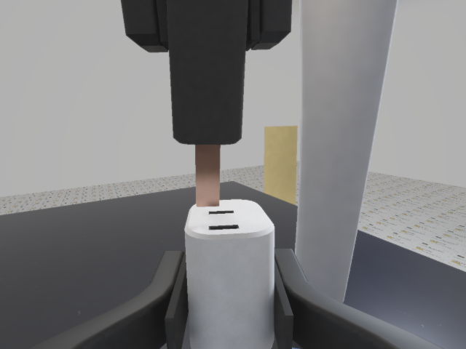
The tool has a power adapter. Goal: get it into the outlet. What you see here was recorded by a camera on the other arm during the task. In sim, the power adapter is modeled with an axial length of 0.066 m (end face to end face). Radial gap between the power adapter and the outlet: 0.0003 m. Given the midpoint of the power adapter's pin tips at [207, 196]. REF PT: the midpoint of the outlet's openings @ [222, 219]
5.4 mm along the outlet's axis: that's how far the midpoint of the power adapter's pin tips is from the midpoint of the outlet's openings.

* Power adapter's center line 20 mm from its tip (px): [207, 129]
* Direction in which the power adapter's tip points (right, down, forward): [-0.03, 0.94, 0.34]
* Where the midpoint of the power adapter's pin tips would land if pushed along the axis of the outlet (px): [208, 213]
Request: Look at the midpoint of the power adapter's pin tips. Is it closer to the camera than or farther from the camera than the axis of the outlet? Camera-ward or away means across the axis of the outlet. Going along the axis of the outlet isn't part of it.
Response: Farther
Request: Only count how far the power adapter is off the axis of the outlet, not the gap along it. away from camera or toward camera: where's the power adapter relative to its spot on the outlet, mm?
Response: away from camera, 5.5 mm
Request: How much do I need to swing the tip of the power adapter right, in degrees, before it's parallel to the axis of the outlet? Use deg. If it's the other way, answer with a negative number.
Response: 2
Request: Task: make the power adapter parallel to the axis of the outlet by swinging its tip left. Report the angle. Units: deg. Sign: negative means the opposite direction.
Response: -2
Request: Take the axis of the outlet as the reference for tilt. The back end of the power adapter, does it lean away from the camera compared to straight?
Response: No
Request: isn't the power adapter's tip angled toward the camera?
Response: no
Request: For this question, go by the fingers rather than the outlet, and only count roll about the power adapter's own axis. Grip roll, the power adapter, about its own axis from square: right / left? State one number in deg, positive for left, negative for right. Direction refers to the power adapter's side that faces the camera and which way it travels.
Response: 0
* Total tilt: 13°
